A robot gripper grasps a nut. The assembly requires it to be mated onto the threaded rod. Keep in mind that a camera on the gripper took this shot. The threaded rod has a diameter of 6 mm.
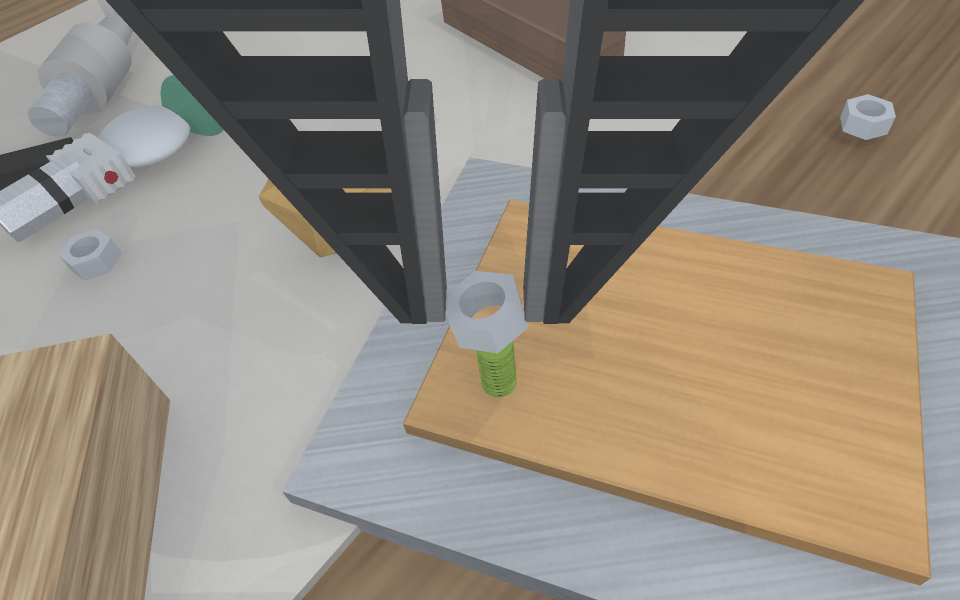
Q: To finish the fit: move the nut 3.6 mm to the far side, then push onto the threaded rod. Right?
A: Not yet. Tilt the nut's top 9° right and 3° to the near side, pivoting on its lower end. Then make that move, and guide it straight on.

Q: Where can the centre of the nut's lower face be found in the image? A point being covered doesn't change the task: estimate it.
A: [490, 323]

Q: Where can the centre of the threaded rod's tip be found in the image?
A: [494, 342]

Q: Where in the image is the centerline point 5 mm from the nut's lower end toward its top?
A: [482, 300]

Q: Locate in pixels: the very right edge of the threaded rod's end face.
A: [513, 340]

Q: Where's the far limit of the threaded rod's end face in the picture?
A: [492, 327]

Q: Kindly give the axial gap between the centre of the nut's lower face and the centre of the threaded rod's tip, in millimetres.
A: 9.6 mm

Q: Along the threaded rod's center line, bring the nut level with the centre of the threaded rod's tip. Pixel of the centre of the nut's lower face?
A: [495, 362]

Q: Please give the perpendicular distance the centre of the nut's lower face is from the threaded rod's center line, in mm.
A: 3.6 mm
